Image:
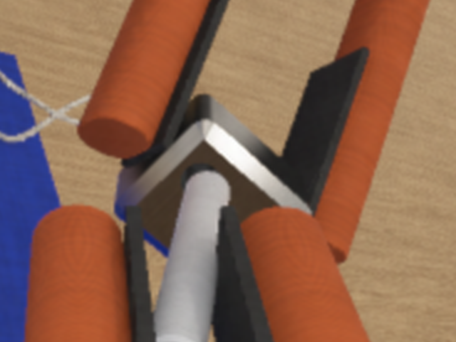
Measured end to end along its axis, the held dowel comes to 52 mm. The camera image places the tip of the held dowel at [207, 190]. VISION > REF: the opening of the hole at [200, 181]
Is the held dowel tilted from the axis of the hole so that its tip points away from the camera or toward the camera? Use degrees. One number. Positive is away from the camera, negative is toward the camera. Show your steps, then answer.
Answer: Tip at [207, 190]
30 mm back along its center line: [190, 274]
If it were straight, that would be at [213, 288]
The difference has a component of 13.5 px toward the camera
At about 6.96 px/mm, that's 13.5 / 6.96 = 1.9 mm
Its rear end leans asin(1.9 / 30) = 4° that way, so its tip points away from the camera
=> 4

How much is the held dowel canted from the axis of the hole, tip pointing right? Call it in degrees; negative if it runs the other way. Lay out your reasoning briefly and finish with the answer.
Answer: Tip at [207, 190]
30 mm back along its center line: [190, 274]
If it were straight, that would be at [213, 288]
The difference has a component of 21.8 px left
At about 8.05 px/mm, that's 21.8 / 8.05 = 2.7 mm
Its rear end leans asin(2.7 / 30) = 5° that way, so its tip points right
=> 5

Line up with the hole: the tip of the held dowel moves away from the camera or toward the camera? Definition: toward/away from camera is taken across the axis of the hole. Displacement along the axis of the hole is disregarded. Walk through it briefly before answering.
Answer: Tip at [207, 190], hole at [200, 181]
Gap along the axis ≈ 20.2 mm
Pushed straight in, it lands at [204, 142]
Its miss has a component of 38.5 px toward the camera
Scale that way ≈ 5.39 px/mm
Offset = 38.5 / 5.39 = 7.1 mm
=> away
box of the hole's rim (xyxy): [180, 163, 220, 199]
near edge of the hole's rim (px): [199, 162]
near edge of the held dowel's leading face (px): [206, 173]
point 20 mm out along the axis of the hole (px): [202, 232]
